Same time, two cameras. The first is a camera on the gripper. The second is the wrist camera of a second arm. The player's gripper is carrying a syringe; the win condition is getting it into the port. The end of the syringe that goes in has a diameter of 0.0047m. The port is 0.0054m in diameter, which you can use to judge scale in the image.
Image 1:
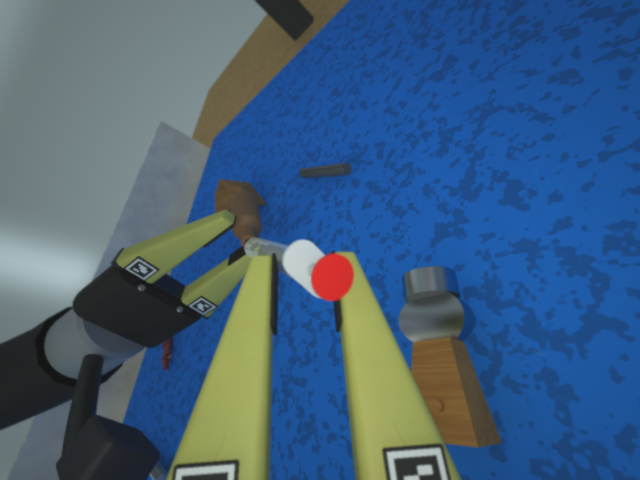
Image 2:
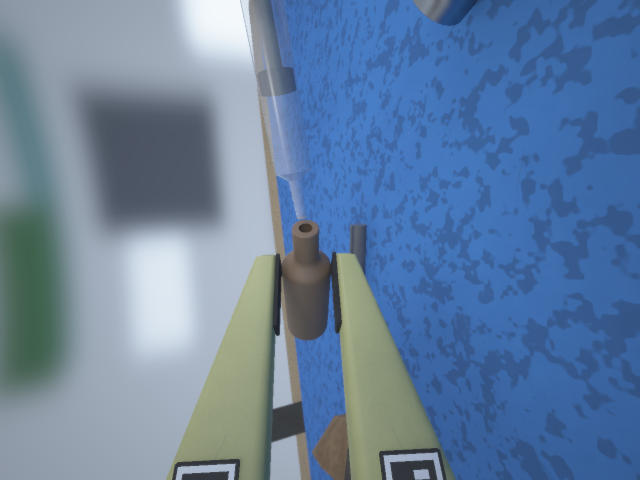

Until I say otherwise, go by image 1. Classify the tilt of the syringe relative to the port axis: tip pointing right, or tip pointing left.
left
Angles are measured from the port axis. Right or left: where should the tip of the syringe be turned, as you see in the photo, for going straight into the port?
right
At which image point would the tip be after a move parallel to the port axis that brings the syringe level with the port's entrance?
[247, 241]
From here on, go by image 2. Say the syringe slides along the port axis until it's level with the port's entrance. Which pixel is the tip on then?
[302, 228]
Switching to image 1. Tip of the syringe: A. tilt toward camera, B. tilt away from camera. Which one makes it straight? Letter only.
A
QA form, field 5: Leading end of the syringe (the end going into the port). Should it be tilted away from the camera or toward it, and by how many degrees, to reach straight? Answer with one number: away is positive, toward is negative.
-23°
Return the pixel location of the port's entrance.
[248, 242]
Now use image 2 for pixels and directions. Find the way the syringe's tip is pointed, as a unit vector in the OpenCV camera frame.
[0.16, 0.93, 0.33]
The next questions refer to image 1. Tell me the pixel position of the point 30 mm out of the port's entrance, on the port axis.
[252, 267]
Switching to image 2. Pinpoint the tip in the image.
[302, 217]
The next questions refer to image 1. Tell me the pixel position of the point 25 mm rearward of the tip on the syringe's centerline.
[259, 249]
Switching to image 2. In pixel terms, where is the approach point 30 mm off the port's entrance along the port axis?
[304, 156]
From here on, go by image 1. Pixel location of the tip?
[248, 245]
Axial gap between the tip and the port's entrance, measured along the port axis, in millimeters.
5 mm
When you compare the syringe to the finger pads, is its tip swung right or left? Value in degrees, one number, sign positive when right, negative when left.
-25
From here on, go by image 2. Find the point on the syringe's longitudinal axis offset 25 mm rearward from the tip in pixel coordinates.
[289, 148]
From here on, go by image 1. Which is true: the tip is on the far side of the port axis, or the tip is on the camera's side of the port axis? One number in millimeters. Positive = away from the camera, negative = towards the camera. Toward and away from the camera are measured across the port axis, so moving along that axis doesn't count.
-1
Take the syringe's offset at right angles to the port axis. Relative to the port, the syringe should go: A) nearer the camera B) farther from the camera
B
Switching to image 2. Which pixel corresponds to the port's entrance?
[305, 228]
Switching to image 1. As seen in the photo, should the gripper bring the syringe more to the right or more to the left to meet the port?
It should bring it more to the right.
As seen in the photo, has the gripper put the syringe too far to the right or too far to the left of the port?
It has put it too far to the left.
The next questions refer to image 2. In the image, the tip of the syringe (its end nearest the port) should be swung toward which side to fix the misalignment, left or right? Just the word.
left
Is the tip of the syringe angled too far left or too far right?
Too far right
